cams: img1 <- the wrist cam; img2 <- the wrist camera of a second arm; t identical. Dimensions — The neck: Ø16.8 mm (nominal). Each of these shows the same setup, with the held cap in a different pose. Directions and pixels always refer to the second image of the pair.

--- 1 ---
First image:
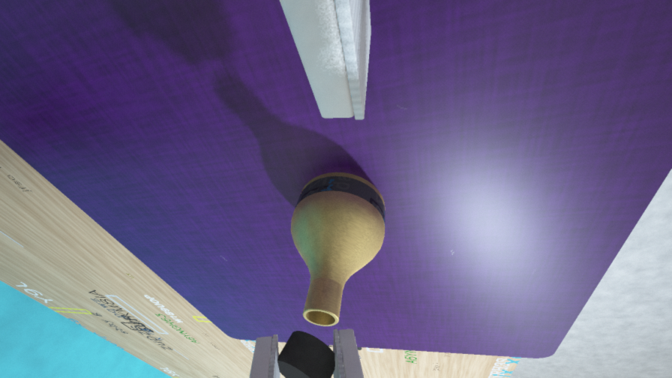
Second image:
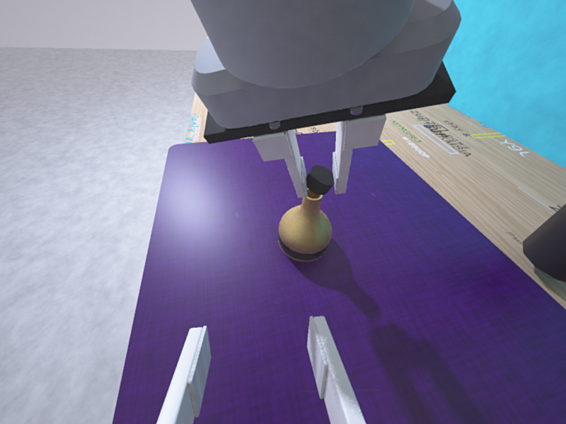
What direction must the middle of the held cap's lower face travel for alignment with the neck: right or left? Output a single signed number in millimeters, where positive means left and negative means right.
+0.8
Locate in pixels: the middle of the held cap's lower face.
(316,185)

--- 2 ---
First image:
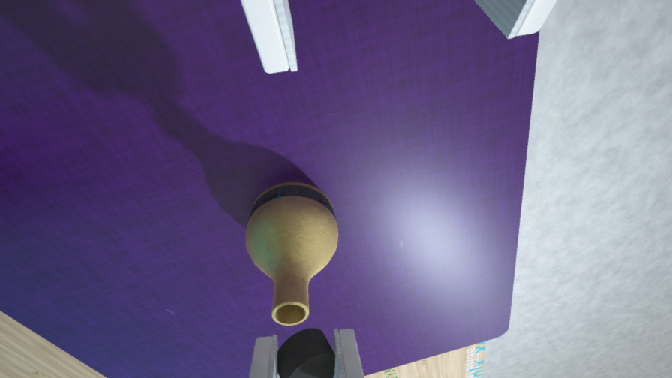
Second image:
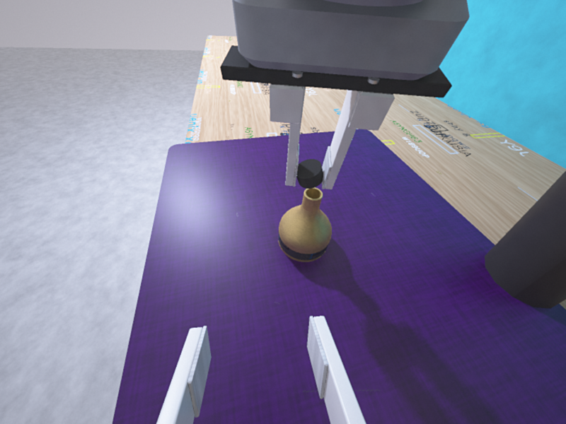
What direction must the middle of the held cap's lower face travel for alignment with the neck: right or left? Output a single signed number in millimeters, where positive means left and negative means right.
-4.6
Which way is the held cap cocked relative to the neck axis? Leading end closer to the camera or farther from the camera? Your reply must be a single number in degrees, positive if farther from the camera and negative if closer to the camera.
+10.2
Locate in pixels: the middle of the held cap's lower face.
(311,179)

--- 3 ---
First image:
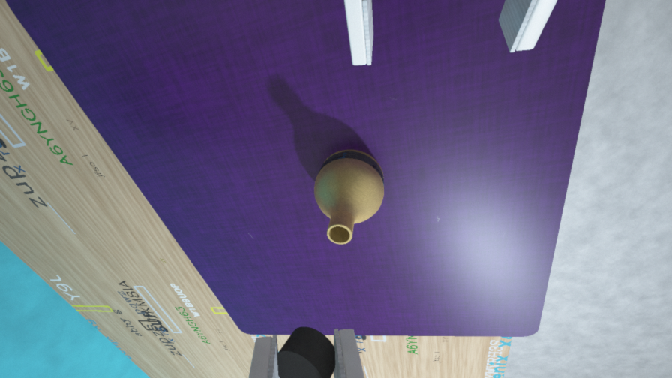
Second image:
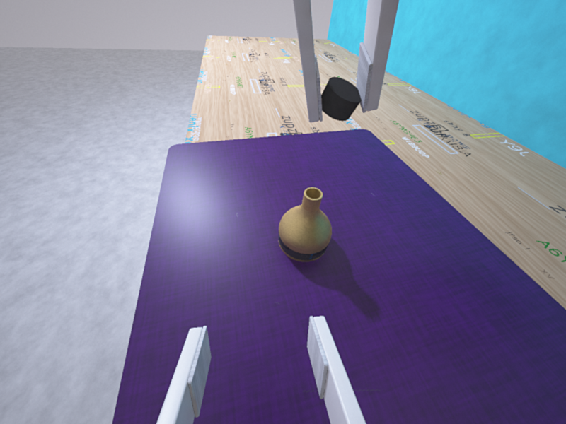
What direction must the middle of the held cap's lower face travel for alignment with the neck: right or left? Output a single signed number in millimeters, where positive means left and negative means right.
+0.7
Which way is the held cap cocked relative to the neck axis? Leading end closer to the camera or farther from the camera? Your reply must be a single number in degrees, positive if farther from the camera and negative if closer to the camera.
+7.6
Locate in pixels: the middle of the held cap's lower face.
(334,108)
